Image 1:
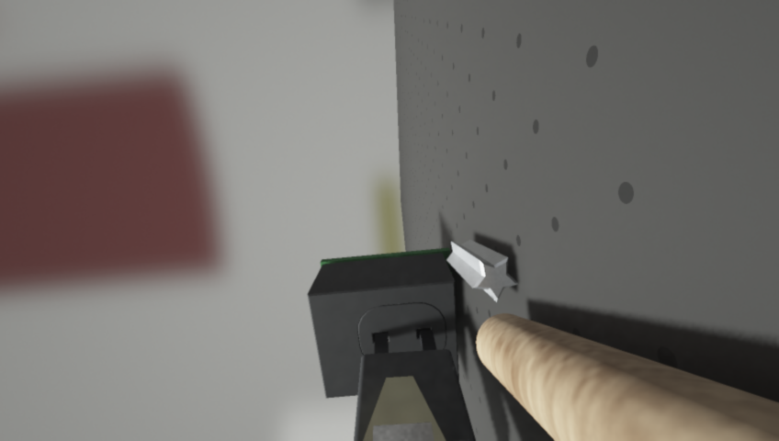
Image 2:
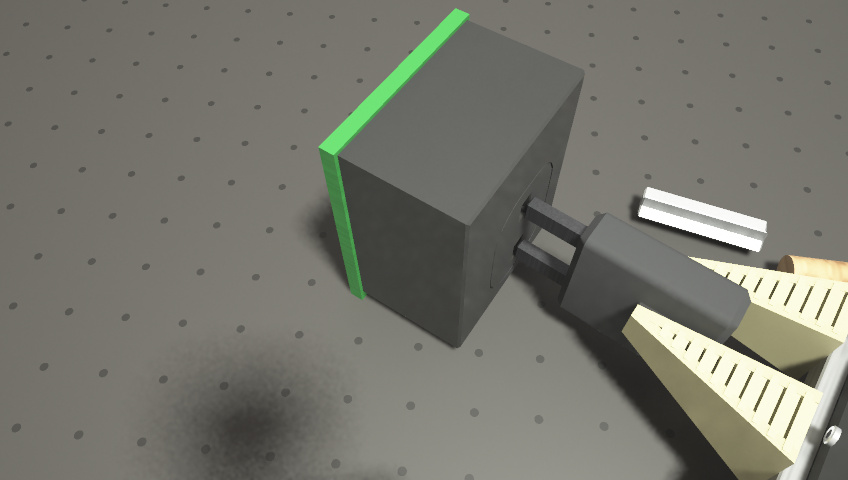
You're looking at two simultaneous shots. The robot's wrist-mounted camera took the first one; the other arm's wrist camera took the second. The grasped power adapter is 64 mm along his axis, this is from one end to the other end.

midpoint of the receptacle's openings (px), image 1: [402, 335]
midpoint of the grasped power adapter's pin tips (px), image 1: [403, 334]
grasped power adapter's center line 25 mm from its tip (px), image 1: [407, 371]
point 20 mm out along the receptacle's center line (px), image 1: [404, 362]
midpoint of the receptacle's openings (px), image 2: [521, 227]
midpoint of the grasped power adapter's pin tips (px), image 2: [523, 228]
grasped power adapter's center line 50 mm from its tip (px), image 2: [671, 315]
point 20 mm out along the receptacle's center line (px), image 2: [579, 258]
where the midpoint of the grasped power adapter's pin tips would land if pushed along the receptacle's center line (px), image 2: [522, 227]
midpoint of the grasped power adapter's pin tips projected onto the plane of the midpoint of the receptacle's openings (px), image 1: [403, 333]
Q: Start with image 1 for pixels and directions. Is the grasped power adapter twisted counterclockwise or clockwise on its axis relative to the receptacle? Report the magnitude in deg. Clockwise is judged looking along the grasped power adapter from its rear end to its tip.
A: clockwise, 2°
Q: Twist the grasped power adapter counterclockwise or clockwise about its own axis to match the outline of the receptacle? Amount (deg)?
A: counterclockwise, 2°
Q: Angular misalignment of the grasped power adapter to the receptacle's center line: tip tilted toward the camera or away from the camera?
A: toward
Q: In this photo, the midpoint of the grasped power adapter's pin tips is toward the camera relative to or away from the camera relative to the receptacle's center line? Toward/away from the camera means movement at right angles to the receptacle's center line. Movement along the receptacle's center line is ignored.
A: toward
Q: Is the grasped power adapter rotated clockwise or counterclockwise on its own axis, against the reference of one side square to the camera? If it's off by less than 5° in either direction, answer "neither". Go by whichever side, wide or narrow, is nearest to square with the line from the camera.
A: neither
